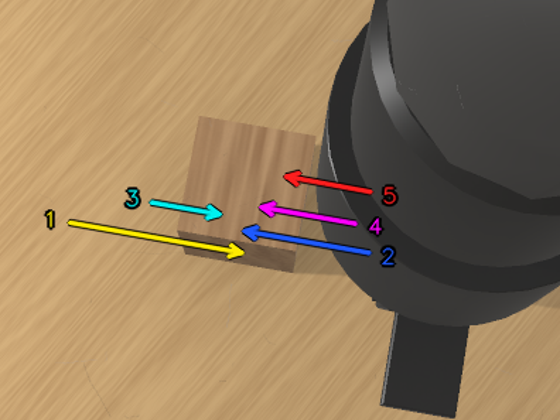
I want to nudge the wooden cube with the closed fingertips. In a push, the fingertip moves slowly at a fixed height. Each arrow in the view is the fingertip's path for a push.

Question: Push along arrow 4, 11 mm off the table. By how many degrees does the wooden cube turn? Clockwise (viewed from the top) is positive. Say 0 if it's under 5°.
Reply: 0
